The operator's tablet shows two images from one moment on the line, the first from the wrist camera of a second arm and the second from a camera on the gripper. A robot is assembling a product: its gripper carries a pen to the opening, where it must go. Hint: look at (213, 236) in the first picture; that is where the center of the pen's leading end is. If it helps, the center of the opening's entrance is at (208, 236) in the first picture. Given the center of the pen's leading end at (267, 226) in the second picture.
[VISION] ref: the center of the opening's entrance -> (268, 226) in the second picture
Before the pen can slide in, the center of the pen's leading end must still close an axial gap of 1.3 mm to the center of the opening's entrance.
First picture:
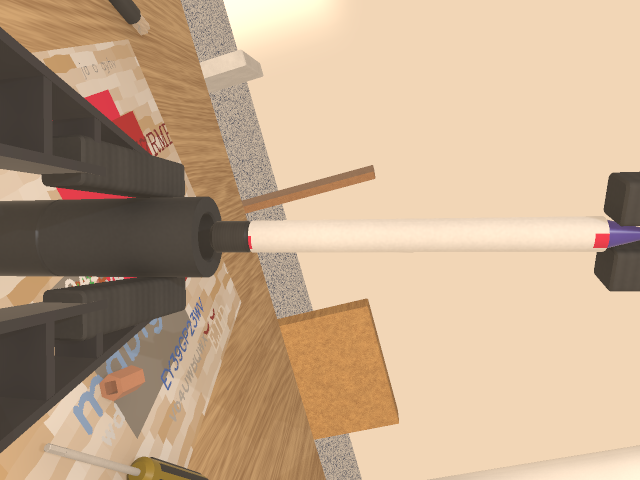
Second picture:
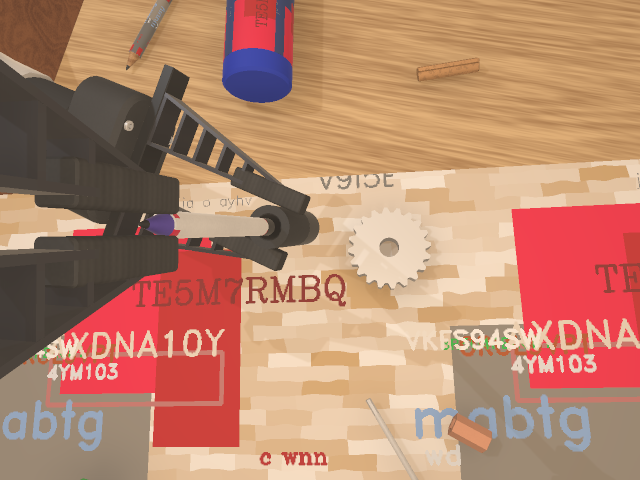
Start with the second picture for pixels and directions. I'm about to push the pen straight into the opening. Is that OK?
Yes. It's lined up and straight, so slide it straight in.
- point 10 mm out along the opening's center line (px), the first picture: (249, 236)
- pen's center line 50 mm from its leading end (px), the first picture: (431, 235)
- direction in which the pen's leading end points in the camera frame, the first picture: [-0.99, 0.01, 0.16]
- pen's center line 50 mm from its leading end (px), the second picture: (219, 225)
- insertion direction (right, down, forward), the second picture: [0.21, -0.02, 0.98]
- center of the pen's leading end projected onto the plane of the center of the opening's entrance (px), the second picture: (268, 226)
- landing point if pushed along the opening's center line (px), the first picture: (208, 236)
